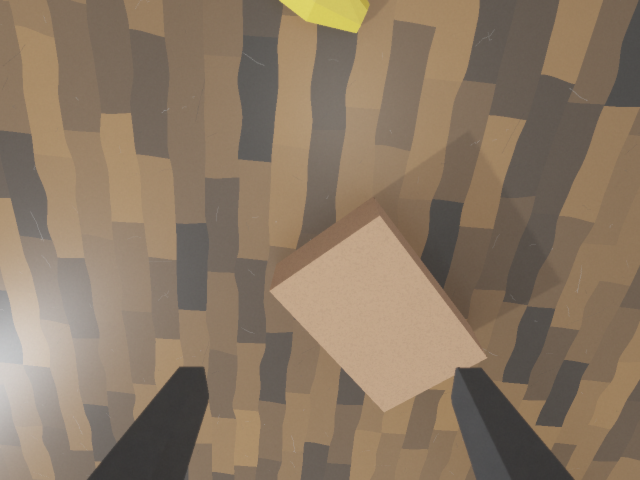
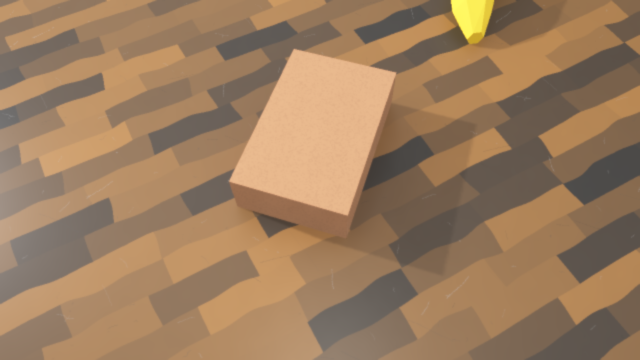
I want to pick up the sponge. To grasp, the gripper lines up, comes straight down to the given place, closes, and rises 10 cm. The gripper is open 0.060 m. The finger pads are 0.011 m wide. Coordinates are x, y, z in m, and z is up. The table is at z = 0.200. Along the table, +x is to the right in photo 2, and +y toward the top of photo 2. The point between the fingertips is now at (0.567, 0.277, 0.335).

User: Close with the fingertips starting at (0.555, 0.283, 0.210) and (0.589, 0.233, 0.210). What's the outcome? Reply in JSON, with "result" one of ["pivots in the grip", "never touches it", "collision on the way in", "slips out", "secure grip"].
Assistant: {"result": "slips out"}
